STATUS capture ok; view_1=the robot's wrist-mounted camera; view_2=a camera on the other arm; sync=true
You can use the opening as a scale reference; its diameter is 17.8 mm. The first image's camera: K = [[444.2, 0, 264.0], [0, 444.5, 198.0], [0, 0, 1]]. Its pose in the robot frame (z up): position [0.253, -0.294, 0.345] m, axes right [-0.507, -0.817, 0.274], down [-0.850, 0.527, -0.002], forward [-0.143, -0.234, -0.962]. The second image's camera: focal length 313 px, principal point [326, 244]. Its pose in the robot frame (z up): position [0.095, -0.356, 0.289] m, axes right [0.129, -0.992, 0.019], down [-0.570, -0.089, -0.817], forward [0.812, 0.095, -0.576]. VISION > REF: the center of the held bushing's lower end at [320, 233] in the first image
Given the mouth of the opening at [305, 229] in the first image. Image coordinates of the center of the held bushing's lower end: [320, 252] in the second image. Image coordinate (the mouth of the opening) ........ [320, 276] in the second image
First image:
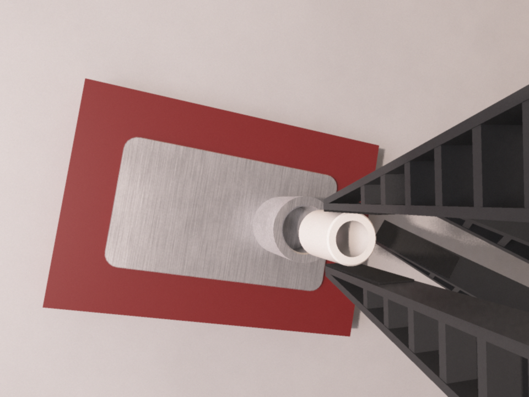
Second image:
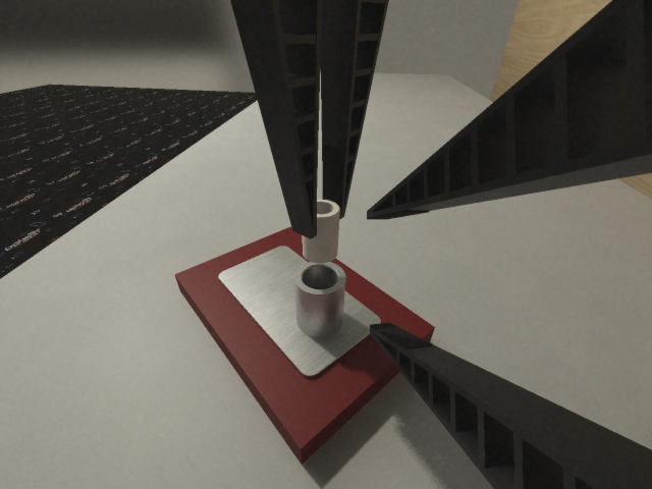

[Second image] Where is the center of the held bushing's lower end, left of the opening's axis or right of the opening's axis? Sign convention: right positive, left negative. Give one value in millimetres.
-0.1
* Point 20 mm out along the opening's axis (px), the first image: [326, 233]
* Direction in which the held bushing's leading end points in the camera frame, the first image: [-0.28, 0.00, 0.96]
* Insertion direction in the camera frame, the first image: [-0.27, 0.00, 0.96]
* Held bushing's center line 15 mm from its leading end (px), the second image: [320, 224]
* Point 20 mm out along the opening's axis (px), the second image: [320, 243]
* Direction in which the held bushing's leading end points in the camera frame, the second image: [-0.02, 0.81, 0.58]
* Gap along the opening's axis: 14.9 mm
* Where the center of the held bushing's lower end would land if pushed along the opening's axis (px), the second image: [319, 276]
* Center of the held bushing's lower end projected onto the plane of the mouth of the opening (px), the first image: [305, 230]
